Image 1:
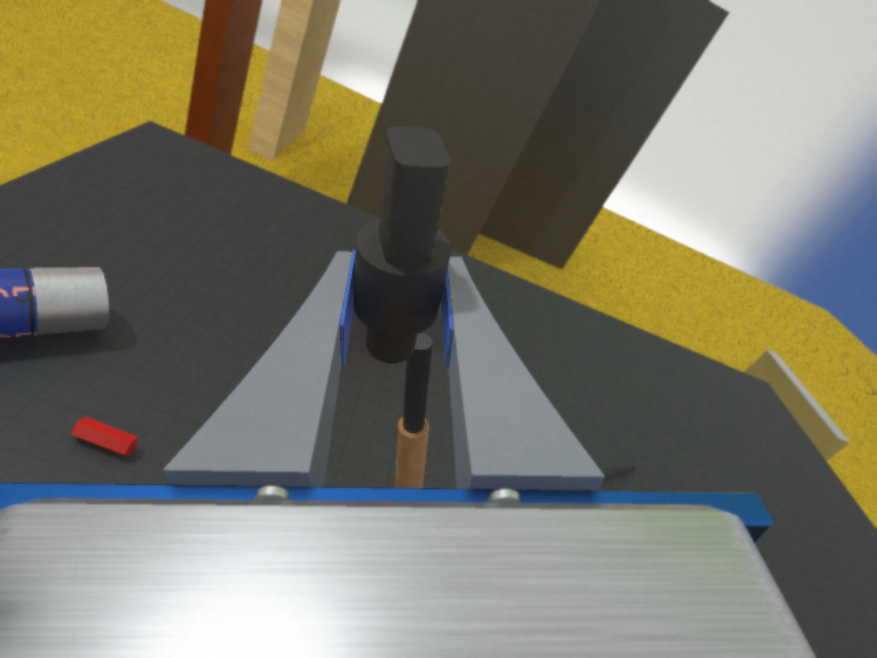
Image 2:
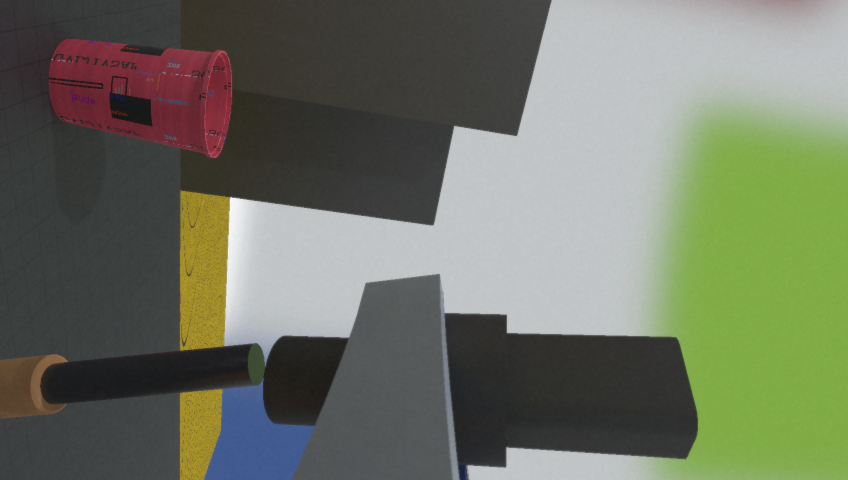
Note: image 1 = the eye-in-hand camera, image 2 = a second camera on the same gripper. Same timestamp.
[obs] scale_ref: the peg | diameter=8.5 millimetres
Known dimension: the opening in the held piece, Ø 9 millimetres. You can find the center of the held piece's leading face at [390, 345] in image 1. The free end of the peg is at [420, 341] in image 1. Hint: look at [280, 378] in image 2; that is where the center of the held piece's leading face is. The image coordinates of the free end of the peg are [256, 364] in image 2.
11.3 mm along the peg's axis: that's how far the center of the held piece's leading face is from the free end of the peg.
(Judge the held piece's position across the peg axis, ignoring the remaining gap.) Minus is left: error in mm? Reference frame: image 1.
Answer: -9 mm

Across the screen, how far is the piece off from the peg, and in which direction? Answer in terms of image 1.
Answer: 9 mm to the left

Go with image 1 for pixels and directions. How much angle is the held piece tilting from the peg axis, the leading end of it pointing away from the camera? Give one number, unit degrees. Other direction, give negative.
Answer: 6

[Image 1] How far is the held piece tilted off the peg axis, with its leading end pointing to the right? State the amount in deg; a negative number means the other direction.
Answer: -4

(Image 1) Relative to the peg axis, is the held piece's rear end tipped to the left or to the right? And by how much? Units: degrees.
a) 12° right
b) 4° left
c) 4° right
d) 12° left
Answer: c

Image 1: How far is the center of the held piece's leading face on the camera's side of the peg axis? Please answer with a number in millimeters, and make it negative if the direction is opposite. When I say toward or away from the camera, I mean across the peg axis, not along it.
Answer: 15

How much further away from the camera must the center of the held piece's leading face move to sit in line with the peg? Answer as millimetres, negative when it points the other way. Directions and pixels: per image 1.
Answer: 15
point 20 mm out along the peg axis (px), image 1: [423, 293]
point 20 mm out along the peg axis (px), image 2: [353, 354]
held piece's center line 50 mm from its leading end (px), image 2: [584, 392]
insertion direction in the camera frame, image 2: [-0.99, 0.11, 0.09]
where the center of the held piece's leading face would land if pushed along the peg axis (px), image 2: [216, 384]
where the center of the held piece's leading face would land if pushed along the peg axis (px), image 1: [389, 371]

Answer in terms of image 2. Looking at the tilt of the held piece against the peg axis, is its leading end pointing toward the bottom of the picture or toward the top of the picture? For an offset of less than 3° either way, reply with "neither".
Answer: up

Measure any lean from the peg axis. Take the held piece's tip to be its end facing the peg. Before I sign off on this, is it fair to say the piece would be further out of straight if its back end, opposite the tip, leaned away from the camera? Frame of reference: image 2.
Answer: No

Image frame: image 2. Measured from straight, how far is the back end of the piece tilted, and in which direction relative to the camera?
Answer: 2°, toward the camera
